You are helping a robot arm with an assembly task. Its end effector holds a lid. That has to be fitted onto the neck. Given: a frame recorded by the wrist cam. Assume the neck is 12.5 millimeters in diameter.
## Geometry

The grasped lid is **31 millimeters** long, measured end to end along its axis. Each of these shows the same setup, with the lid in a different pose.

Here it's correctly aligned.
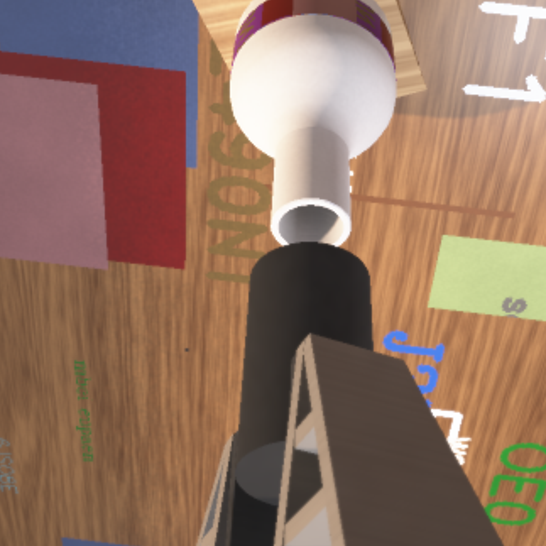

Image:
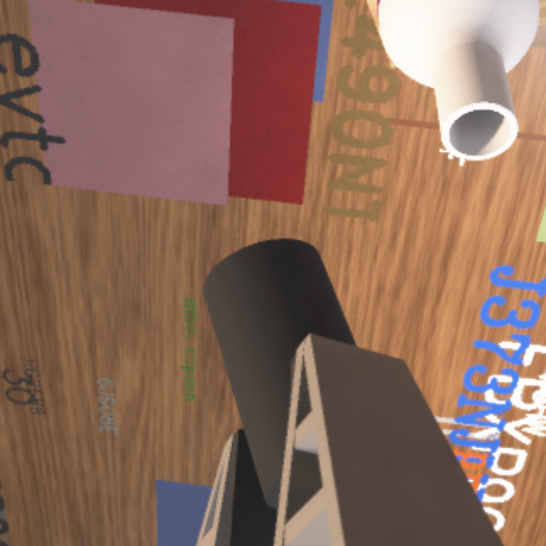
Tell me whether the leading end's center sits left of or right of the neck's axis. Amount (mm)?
Left, 34 mm
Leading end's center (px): (262, 275)
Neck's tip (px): (479, 133)
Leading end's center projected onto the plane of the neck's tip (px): (270, 141)

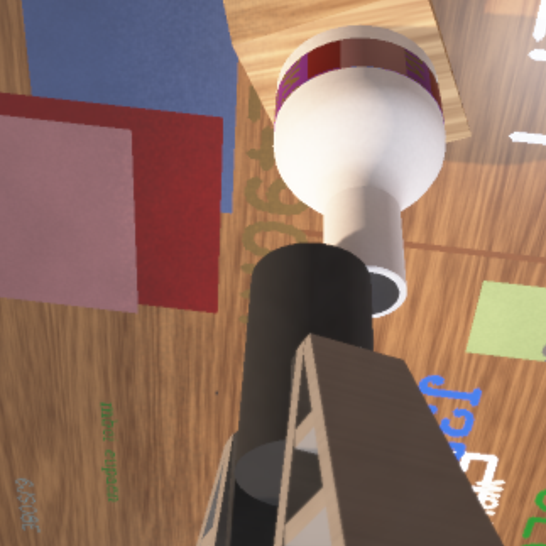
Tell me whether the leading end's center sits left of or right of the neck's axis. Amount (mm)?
Left, 8 mm
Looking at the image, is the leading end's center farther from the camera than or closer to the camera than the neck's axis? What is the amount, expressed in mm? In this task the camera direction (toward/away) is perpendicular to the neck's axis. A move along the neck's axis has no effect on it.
Closer, 3 mm
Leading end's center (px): (311, 281)
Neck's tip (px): (365, 294)
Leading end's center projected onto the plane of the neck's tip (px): (311, 280)

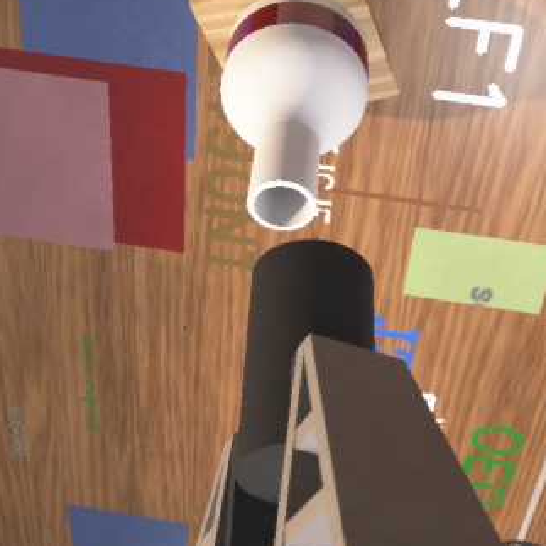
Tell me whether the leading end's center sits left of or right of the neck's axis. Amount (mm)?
Right, 6 mm
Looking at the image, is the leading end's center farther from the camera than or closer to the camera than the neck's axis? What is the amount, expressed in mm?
Closer, 14 mm
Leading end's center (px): (312, 277)
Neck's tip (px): (281, 206)
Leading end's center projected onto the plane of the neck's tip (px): (320, 150)
